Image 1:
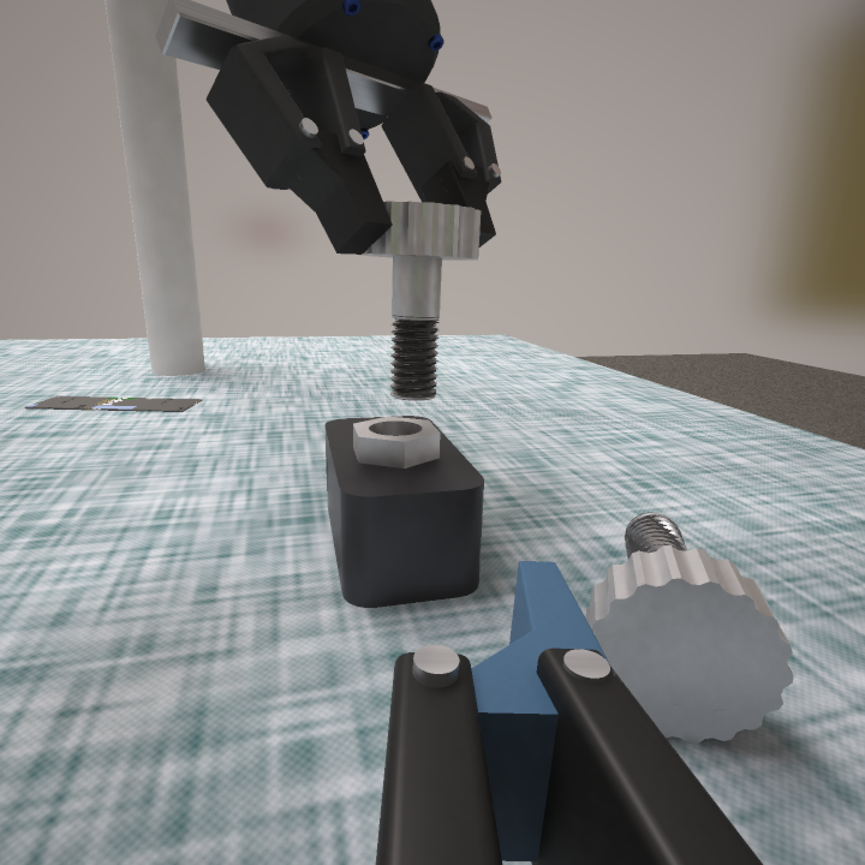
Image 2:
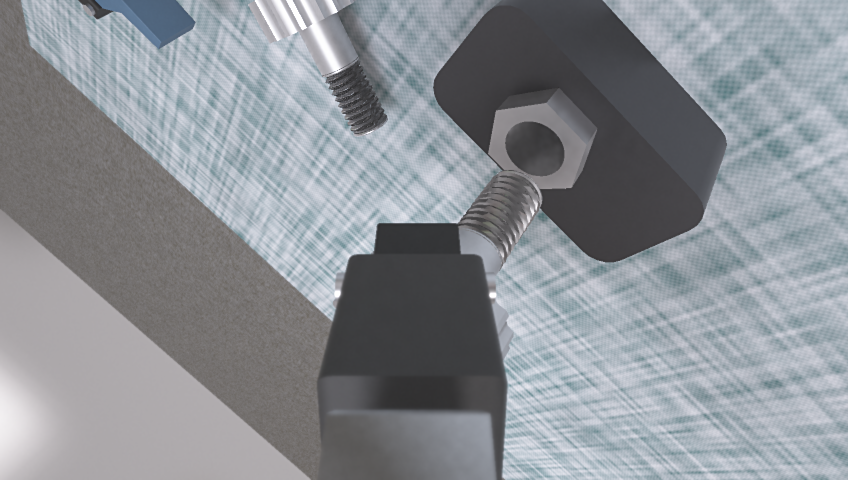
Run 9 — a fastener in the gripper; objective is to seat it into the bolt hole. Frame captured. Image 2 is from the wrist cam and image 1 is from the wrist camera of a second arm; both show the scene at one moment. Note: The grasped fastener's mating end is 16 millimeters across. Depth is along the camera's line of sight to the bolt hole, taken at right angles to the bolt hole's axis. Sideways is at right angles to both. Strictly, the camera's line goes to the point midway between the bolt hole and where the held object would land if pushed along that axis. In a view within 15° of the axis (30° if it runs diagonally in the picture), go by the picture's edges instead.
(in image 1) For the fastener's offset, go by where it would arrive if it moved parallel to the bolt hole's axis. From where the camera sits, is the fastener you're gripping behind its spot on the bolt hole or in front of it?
Behind

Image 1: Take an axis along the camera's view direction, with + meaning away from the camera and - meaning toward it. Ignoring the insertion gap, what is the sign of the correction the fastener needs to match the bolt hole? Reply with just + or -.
-

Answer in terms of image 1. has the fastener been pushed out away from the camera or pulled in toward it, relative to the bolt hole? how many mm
pushed out away from the camera, 6.1 mm

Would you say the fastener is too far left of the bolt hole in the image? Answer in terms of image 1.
No
